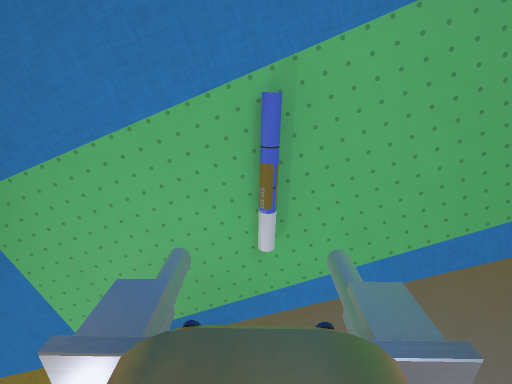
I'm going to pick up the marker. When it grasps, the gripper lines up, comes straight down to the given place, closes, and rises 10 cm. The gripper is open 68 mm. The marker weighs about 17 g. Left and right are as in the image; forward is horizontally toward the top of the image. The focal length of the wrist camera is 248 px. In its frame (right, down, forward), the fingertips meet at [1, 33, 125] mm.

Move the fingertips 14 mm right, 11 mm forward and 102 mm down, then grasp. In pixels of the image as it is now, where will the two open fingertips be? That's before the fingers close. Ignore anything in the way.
[236, 175] and [314, 176]

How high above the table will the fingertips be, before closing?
8 mm

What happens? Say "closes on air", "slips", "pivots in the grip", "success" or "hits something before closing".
success

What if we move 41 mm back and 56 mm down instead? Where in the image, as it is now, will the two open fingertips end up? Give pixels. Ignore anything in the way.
[215, 257] and [302, 258]

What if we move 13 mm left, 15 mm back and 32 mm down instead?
[186, 245] and [291, 246]

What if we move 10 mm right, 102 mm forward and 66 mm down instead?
[220, 49] and [334, 49]

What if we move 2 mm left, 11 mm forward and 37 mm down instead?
[201, 205] and [309, 206]
